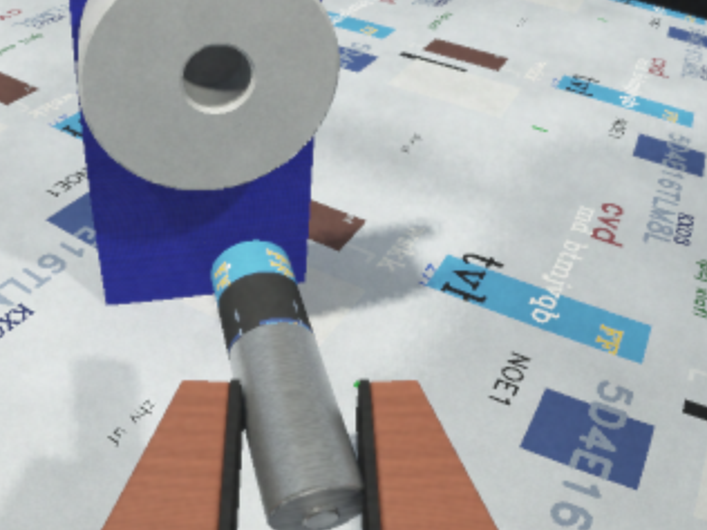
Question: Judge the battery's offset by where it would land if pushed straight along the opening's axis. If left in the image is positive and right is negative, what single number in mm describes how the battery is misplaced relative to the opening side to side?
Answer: +6 mm
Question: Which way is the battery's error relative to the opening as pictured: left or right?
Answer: Left
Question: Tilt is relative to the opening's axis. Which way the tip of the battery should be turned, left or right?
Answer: It should be turned to the left.
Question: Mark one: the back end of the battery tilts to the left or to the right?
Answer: left
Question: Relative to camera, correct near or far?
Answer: Near
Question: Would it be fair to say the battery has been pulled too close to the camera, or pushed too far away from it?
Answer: pushed
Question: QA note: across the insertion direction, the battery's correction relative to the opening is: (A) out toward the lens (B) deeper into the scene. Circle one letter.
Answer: A
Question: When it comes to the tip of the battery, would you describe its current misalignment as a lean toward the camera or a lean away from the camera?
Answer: Toward
